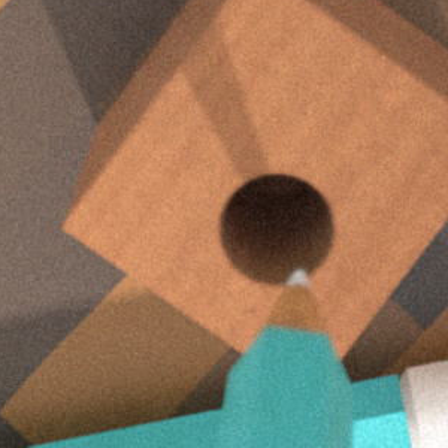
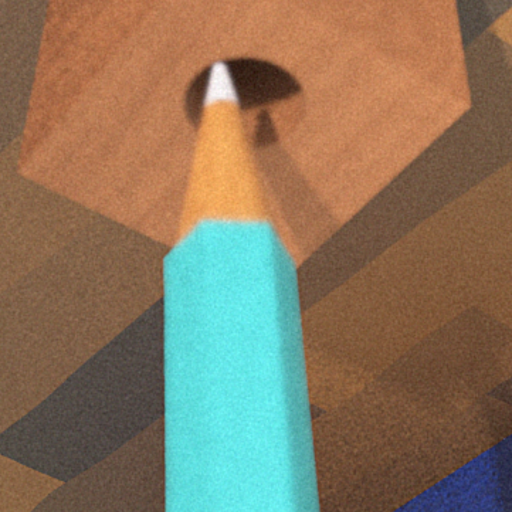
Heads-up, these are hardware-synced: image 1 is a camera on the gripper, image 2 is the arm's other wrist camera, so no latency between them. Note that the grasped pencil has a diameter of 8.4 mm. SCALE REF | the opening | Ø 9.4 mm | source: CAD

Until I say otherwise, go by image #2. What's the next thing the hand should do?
Tilt the grasped pencil's back end 3 degrees to the left, pivoting on its leading end. Move the grasped pencil 2 mm to the right and 4 mm away from the viewer. Then push it straight in.
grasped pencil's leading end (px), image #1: (299, 275)
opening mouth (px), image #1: (276, 229)
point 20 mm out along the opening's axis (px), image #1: (281, 330)
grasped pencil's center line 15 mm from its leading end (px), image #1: (293, 353)
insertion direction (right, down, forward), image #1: [0.00, -0.11, 0.99]
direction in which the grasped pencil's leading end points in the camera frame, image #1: [0.06, -0.11, 0.99]
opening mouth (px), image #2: (244, 104)
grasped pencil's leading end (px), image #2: (219, 68)
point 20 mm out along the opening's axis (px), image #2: (240, 304)
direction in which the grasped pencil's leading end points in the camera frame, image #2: [-0.06, -0.65, 0.76]
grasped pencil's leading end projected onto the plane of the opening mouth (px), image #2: (219, 66)
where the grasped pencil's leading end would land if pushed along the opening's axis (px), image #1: (299, 274)
